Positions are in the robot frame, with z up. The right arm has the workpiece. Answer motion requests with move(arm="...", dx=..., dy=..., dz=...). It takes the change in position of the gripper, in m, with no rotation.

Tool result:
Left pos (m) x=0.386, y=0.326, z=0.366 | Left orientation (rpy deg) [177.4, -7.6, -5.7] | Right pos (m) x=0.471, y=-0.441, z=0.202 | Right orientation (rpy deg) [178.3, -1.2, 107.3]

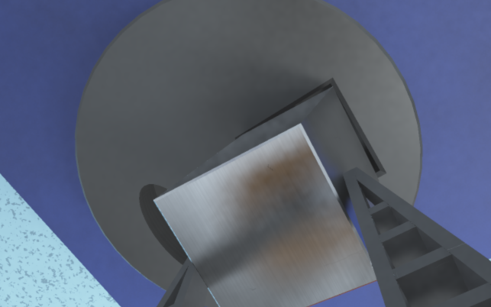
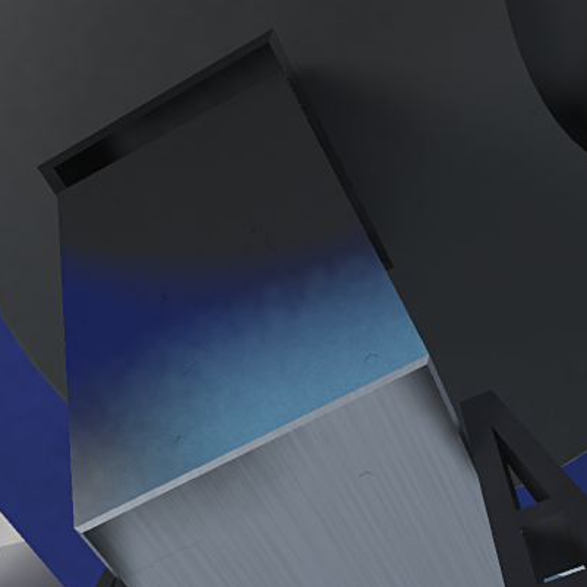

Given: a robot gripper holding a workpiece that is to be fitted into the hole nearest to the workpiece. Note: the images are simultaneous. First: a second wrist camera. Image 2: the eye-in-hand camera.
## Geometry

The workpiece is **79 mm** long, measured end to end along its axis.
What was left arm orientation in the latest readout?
[177.4, -7.6, -5.7]

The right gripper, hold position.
move(arm="right", dx=0.000, dy=0.000, dz=0.000)
